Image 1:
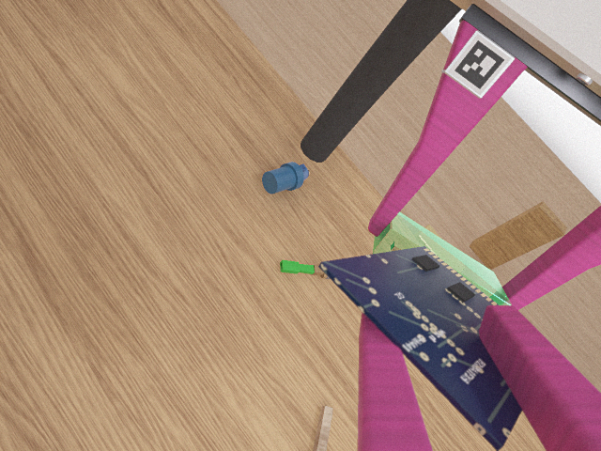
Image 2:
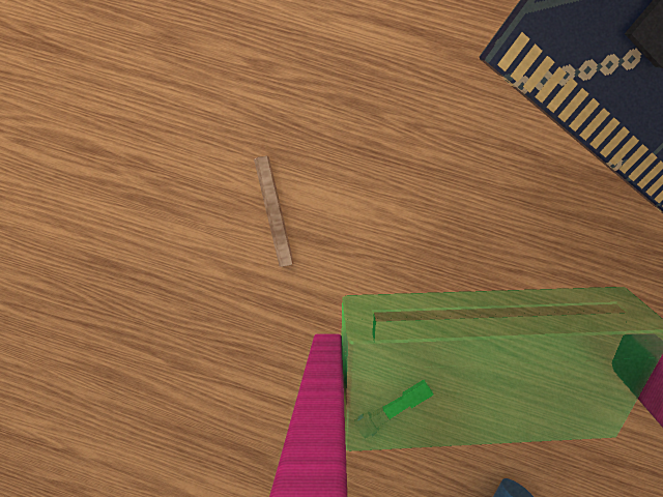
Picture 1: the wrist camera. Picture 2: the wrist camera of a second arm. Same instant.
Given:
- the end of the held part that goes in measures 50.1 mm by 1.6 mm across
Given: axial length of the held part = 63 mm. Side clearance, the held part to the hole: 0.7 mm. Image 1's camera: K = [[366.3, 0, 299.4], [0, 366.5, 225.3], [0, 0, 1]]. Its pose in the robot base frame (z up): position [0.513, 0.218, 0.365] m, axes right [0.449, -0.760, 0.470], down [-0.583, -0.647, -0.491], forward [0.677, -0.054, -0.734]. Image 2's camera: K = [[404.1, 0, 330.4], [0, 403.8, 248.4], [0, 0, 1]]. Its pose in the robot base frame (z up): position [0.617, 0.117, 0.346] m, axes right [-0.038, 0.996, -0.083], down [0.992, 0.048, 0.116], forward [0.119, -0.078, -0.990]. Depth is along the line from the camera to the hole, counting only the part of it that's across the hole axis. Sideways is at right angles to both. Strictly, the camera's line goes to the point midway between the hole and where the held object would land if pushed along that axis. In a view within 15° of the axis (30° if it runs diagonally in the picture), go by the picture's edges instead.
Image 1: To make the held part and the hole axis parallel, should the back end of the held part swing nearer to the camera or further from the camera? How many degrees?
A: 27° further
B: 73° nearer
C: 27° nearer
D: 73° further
A
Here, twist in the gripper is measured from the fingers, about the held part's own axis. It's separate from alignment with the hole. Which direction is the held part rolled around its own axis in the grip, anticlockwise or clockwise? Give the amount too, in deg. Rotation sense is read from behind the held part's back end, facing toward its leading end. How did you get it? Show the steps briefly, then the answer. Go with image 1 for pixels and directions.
Across its leading end, its midline runs from [424, 248] to [550, 349]
Square in the fingers, that would run from [413, 283] to [570, 307]
So it's rolled about 34° clockwise
Answer: clockwise, 34°
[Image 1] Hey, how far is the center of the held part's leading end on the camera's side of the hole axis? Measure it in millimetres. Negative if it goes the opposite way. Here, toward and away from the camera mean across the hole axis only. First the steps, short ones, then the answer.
Image 1: leading end at [481, 293], hole at [441, 280]
Image 2: leading end at [618, 175], hole at [500, 311]
Let g be the gap along the axis, d the offset away from image 1's camera, and s the offset to the right in image 1
s ≈ 12.2 mm
In image 1 it looks 6.9 mm out along the axis: 0.48 g + 0.87 d - 0.06 s = 6.9
In image 2 it looks 20.8 mm out along the axis: 0.82 g + 0.05 d - 0.57 s = 20.8
Solving: g = 34.5 mm, d = -10.2 mm
Answer: 10.2
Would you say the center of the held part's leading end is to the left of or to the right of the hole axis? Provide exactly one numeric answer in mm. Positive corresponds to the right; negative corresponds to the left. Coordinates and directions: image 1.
12.2
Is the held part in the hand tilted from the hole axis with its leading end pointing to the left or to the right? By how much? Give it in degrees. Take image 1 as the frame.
right, 20°
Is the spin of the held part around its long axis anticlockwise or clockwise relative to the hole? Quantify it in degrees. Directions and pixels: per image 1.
anticlockwise, 4°
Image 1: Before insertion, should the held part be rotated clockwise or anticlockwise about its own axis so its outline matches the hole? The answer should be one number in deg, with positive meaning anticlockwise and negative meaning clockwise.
-4
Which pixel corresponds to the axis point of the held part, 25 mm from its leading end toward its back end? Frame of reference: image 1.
[456, 307]
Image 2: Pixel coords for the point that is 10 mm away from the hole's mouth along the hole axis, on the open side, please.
[511, 270]
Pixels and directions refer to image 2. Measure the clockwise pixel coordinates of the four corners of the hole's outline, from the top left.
[373, 311], [617, 302], [626, 311], [376, 320]
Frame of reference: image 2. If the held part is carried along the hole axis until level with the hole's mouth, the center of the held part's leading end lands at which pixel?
[545, 370]
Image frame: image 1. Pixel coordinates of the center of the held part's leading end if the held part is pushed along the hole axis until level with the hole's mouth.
[463, 252]
